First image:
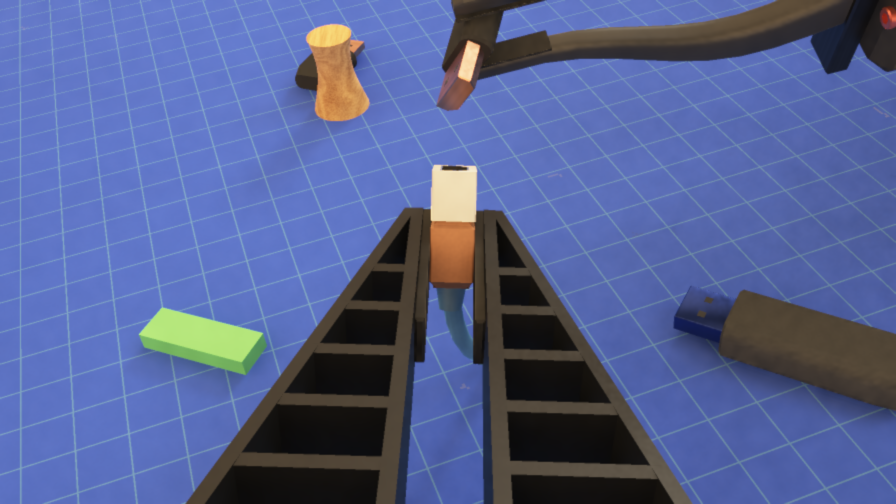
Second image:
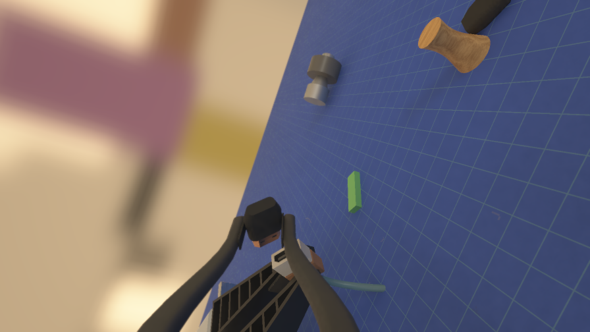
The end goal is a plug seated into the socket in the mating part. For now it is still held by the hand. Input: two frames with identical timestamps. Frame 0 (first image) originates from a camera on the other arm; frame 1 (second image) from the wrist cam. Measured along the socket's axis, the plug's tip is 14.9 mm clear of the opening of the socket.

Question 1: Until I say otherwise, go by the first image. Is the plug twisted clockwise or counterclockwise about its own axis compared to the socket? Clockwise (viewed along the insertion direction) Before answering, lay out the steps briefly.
Across its tip, its midline runs from (446, 92) to (466, 100)
Matched to the socket, that would run from (445, 93) to (467, 98)
So it's rolled about 16° counterclockwise
=> Counterclockwise

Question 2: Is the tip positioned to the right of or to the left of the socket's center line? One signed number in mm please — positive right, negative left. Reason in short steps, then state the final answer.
Tip at (456, 96), socket at (454, 168)
Gap along the axis ≈ 14.9 mm
Pushed straight in, it lands at (454, 168)
Its miss has a component of 0.5 px left
Scale that way ≈ 4.79 px/mm
Offset = 0.5 / 4.79 = 0.1 mm
=> -0.1

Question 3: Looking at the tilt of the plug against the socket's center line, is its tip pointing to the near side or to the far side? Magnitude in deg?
32° to the near side

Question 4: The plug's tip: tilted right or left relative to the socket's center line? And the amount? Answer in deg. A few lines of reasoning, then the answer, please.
Tip at (456, 96)
10 mm back along its center line: (467, 56)
If it were straight, that would be at (458, 46)
The difference has a component of 9.9 px right
At about 4.83 px/mm, that's 9.9 / 4.83 = 2.0 mm
Its rear end leans asin(2.0 / 10) = 12° that way, so its tip points left
=> 12° left
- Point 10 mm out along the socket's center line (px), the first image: (456, 120)
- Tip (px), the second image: (267, 239)
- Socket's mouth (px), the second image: (285, 253)
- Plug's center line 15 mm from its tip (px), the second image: (264, 223)
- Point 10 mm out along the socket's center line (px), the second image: (274, 244)
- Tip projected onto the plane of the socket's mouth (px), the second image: (285, 253)
